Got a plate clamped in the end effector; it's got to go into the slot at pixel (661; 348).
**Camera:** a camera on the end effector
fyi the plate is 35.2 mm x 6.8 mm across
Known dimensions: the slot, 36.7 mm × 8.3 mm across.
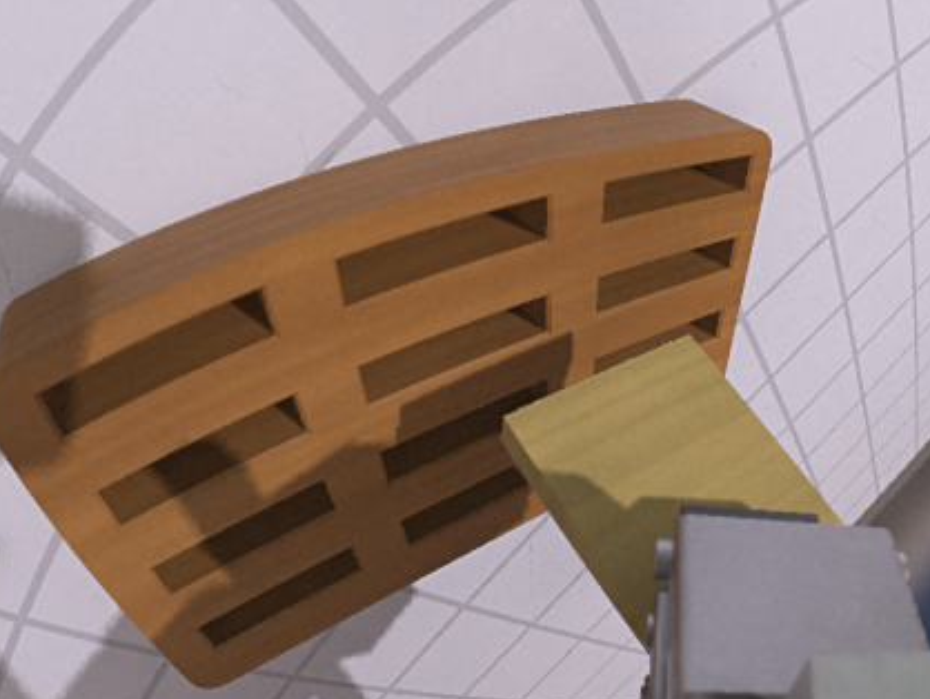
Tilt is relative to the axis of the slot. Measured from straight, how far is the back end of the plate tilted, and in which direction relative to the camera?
12.8°, away from the camera
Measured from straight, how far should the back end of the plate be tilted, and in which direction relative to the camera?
12.8°, toward the camera
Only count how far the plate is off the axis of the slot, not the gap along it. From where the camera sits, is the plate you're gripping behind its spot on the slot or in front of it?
In front
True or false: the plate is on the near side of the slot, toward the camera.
True
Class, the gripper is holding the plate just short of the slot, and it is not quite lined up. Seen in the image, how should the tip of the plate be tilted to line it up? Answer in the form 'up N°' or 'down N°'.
down 10.0°
